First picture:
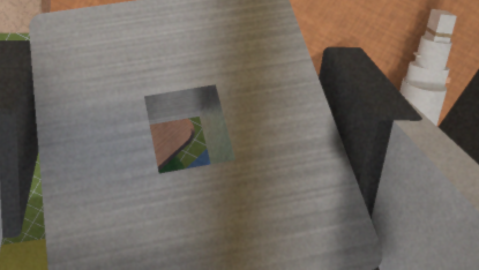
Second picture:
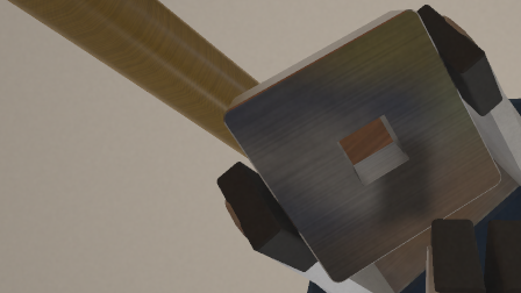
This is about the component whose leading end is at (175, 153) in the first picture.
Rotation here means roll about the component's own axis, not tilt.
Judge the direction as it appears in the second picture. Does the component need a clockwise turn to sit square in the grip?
No
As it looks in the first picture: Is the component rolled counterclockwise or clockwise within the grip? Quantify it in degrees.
Counterclockwise, 10°
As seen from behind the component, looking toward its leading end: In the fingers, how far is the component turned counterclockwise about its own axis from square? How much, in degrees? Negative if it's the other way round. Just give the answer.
+10
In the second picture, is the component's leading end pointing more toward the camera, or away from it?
Toward
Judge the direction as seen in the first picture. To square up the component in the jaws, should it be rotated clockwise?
Yes
